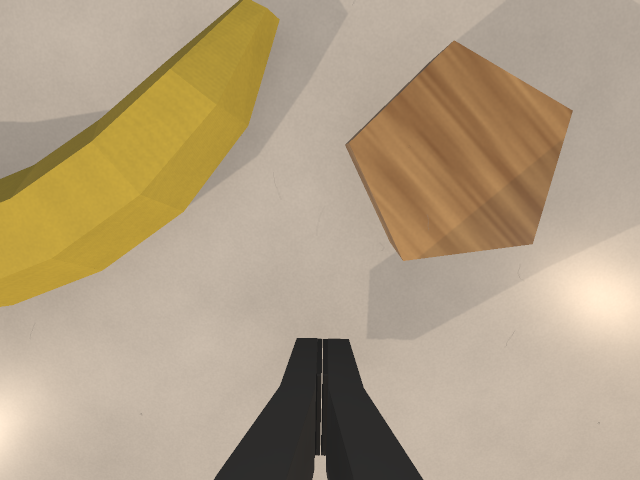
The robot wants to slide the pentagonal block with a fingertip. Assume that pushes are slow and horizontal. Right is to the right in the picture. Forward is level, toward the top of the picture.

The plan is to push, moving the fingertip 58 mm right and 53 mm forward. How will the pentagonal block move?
It slides, and turns counterclockwise by about 45° (seen from above).

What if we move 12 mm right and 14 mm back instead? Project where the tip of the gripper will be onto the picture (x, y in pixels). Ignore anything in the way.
[365, 417]

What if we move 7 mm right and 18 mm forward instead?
[349, 315]
